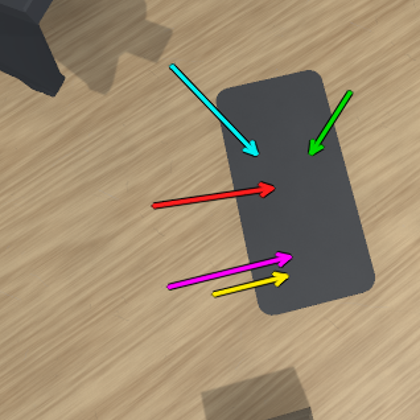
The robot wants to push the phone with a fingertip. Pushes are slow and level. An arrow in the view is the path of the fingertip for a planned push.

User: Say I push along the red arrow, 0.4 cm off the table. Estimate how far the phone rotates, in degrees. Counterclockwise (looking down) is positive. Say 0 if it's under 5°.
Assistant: 0

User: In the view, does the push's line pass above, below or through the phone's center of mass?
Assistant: Through it

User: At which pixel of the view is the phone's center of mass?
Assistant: (292, 186)
